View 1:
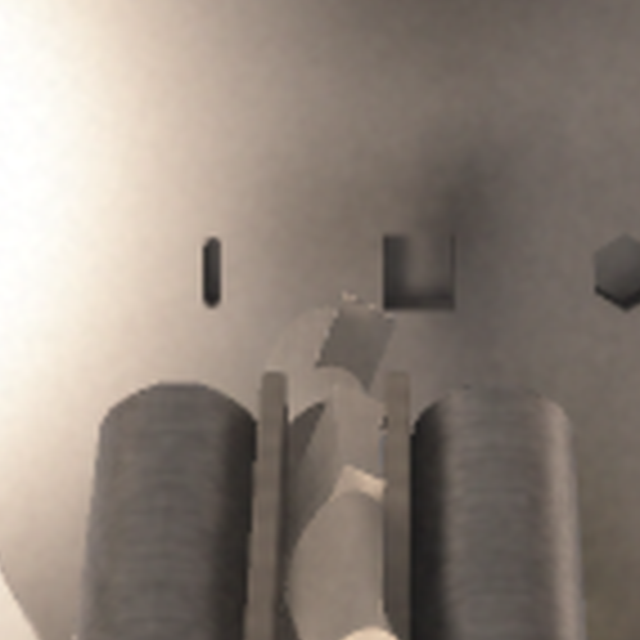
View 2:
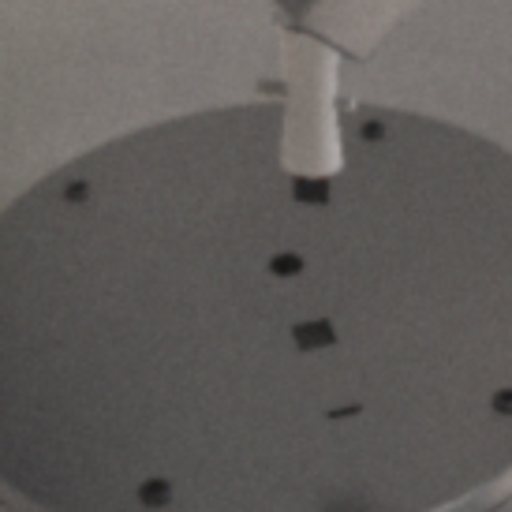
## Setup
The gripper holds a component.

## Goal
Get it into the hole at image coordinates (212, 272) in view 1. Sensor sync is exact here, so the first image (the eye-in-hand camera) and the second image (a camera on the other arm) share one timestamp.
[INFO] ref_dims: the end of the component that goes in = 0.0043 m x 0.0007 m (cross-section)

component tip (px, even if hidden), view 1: (317, 343)
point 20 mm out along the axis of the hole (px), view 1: (188, 317)
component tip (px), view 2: (311, 201)
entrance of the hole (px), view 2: (344, 412)
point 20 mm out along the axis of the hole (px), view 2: (333, 298)
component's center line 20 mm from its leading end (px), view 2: (310, 56)
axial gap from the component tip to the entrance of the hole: 28.2 mm
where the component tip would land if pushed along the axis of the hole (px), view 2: (328, 366)
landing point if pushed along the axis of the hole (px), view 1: (331, 276)

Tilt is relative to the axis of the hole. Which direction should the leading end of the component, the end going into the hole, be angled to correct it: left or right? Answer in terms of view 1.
right

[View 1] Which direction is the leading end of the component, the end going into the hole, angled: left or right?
left

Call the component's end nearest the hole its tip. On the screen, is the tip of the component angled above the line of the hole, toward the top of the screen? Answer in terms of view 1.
Yes

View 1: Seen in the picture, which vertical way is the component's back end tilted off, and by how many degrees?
Down, 5°

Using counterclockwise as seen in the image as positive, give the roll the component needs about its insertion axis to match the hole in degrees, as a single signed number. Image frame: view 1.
24

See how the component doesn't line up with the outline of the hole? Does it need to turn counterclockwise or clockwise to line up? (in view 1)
counterclockwise

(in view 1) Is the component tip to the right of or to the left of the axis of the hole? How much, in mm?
right, 8.9 mm

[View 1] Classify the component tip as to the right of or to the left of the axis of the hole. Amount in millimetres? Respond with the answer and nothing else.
right, 8.9 mm

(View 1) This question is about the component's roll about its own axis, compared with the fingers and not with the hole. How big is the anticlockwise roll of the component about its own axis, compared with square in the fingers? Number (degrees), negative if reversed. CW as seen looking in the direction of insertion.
-24

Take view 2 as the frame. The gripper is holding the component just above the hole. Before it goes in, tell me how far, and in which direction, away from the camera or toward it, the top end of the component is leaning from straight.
5 degrees, away from the camera

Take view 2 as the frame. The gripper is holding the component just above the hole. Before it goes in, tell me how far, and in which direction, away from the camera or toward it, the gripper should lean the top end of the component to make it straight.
5 degrees, toward the camera

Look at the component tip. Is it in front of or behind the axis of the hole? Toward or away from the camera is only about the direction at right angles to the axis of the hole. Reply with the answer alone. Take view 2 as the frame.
behind

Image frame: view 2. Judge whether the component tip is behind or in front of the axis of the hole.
behind
